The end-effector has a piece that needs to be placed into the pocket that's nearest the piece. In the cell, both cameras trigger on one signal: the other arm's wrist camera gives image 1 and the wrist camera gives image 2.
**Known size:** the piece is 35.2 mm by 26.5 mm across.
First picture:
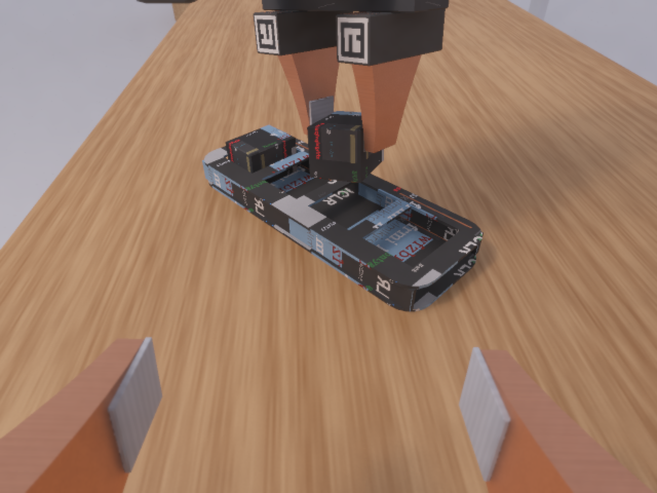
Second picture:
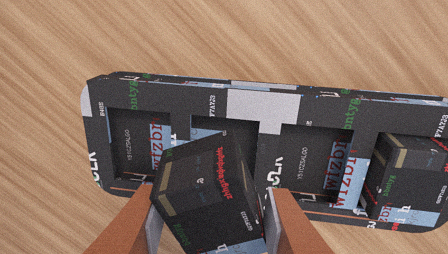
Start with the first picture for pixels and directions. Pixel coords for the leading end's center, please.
(348, 169)
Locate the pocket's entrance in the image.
(353, 202)
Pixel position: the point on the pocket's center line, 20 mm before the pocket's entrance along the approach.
(354, 170)
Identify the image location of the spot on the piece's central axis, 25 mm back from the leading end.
(347, 119)
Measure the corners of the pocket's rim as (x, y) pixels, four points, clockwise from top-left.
(307, 205), (356, 178), (398, 199), (349, 230)
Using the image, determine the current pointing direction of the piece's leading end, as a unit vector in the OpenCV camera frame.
[0.04, 0.88, 0.47]
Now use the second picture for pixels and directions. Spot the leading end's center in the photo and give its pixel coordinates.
(214, 174)
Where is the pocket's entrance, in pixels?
(222, 157)
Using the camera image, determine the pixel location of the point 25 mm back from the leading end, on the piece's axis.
(214, 228)
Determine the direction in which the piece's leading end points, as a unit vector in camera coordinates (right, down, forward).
[-0.03, -0.50, 0.87]
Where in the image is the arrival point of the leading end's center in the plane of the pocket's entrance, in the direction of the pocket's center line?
(222, 147)
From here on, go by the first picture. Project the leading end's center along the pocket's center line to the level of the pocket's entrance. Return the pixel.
(347, 206)
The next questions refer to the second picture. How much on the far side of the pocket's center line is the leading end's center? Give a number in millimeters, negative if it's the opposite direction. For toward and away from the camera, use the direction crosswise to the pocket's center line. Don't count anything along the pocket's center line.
-5
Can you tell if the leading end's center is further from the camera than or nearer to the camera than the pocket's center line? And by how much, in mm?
nearer, 5 mm
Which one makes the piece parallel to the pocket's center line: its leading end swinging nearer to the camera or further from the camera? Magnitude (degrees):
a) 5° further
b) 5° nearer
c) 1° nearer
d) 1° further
a
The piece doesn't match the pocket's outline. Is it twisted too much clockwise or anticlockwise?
anticlockwise
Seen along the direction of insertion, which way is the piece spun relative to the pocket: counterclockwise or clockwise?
It's spun counterclockwise.
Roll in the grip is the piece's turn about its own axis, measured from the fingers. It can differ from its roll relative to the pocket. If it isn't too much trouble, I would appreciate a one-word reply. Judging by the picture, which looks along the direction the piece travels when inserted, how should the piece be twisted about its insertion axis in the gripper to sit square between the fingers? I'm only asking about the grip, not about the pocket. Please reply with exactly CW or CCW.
CW
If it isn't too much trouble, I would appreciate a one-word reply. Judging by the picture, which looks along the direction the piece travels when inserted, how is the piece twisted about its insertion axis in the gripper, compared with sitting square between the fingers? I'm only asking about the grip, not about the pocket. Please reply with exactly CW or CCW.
CCW
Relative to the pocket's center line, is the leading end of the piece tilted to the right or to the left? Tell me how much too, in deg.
left, 10°
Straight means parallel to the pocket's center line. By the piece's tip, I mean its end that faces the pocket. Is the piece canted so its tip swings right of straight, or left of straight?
Left
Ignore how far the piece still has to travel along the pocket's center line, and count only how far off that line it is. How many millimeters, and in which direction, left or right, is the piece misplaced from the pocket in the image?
1 mm, left
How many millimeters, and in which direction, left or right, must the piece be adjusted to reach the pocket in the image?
1 mm, right
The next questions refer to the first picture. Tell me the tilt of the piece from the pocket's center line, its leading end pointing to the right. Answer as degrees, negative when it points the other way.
2
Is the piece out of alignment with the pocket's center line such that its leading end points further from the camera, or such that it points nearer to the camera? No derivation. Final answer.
nearer
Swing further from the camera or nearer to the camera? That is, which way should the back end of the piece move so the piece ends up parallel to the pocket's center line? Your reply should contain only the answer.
nearer
